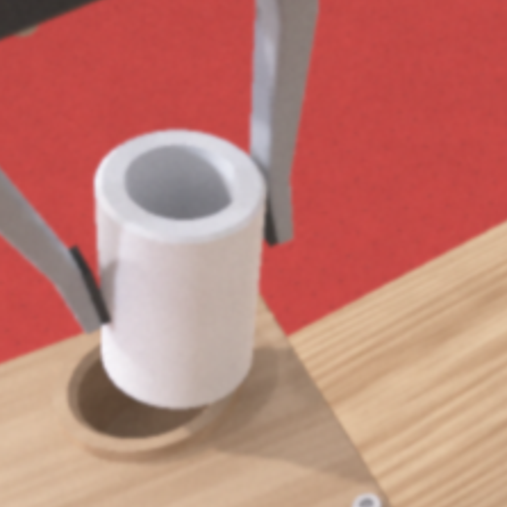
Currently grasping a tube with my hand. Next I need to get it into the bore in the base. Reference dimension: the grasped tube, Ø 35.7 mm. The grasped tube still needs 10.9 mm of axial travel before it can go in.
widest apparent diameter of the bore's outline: 147 px
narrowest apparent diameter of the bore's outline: 99 px
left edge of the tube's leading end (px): [104, 362]
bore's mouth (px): [146, 379]
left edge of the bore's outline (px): [75, 400]
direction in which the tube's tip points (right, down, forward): [-0.13, 0.65, 0.75]
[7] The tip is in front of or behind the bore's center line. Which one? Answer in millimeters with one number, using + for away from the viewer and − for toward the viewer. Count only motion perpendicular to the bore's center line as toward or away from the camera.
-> -5.1
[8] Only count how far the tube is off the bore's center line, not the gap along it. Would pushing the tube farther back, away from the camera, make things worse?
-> No
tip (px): [178, 351]
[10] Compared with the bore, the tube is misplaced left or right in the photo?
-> Right
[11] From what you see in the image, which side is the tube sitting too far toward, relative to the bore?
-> The right
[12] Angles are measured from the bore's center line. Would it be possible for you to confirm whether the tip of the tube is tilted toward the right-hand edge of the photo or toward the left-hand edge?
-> It is tilted toward the left-hand edge.
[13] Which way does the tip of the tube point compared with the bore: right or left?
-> Left
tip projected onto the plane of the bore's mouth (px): [187, 382]
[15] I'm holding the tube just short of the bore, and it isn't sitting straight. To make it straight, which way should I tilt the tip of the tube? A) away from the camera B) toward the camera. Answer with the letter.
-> B
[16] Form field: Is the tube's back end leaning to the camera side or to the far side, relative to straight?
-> The back end leans 7° to the camera side.
